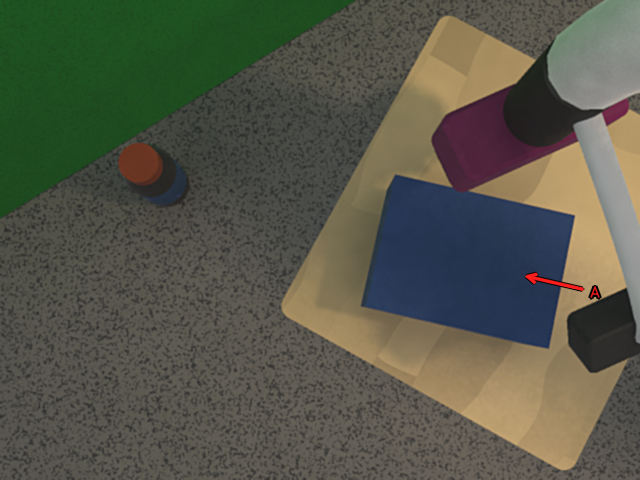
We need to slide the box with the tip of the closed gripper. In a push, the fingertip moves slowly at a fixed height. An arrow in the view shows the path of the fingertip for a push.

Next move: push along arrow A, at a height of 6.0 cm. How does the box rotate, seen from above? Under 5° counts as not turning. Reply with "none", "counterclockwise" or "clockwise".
none
